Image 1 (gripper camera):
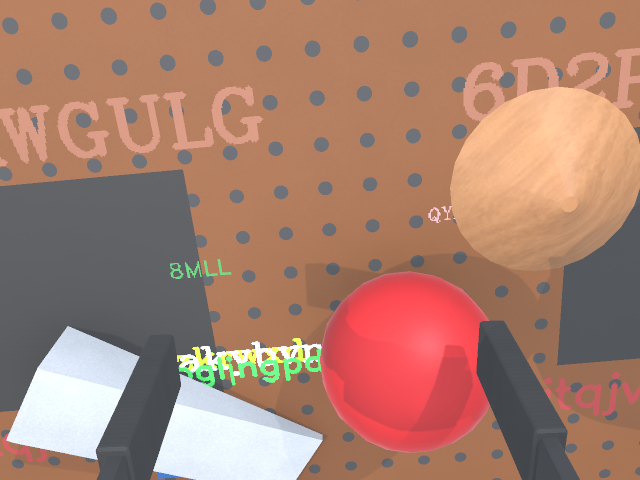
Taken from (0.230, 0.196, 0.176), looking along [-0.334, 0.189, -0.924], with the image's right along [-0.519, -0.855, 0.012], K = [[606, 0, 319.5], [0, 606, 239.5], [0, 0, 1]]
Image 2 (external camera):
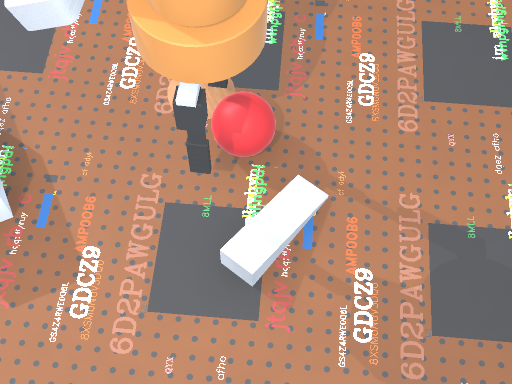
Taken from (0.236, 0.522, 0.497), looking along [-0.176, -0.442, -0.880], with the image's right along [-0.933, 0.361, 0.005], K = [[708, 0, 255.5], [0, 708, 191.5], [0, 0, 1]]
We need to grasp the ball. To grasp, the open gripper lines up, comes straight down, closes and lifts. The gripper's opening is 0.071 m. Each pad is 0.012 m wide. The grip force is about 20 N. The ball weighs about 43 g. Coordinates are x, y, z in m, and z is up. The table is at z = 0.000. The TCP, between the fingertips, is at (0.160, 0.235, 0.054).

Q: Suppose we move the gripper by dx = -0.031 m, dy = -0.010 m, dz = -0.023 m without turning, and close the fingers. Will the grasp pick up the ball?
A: Yes

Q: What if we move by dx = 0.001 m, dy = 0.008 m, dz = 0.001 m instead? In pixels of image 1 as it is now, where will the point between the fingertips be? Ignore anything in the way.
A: (298, 369)

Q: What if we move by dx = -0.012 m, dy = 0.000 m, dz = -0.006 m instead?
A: (351, 374)

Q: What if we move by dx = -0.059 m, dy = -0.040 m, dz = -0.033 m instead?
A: (535, 374)

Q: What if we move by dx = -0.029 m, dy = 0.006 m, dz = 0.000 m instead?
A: (365, 448)
